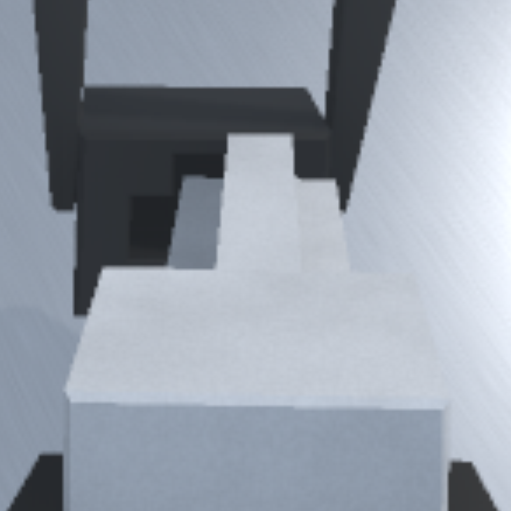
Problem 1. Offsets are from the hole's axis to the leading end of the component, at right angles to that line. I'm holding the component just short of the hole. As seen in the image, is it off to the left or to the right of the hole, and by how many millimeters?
To the right, 14 mm

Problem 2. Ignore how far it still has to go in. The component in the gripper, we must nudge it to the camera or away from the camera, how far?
Away from the camera, 9 mm.

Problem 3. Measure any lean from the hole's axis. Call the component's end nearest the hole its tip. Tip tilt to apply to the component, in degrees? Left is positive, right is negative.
+6.4°

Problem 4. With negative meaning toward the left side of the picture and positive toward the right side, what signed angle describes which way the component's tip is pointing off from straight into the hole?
+6.4°

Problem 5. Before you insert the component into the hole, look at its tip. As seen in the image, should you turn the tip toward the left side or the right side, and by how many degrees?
The left side, 6.4 degrees
